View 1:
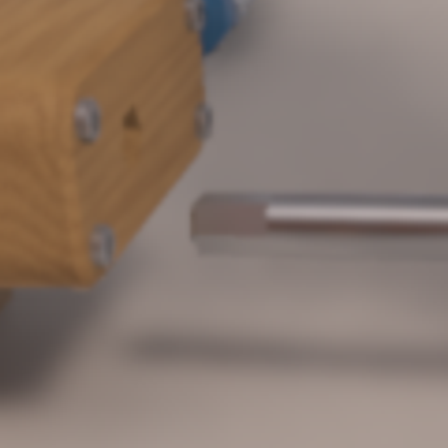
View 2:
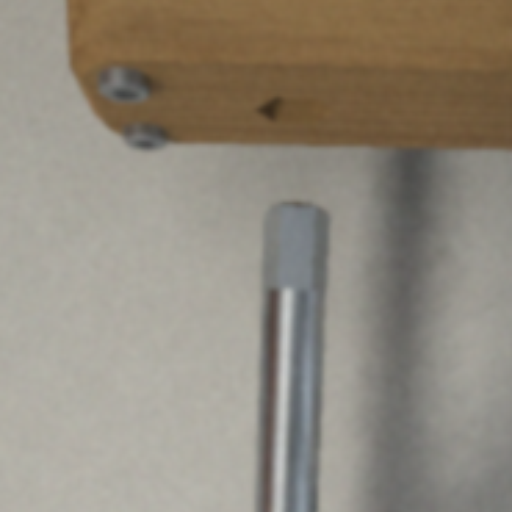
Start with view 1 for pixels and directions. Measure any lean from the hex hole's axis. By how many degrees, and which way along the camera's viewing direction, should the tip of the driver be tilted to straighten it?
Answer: 3° toward the camera
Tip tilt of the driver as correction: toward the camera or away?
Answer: As correction, the tip should be tilted 3° toward the camera.
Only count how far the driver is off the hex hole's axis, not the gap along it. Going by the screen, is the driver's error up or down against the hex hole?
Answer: The error is down on the screen.
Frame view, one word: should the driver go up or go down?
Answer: up
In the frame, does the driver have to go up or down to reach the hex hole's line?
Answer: It has to go up in the frame.
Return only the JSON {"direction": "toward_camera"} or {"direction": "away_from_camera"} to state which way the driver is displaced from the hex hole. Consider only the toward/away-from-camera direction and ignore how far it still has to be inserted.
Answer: {"direction": "away_from_camera"}
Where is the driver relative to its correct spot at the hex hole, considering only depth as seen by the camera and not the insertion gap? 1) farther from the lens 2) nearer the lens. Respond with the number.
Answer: 1
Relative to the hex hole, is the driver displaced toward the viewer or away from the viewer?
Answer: Away from the viewer
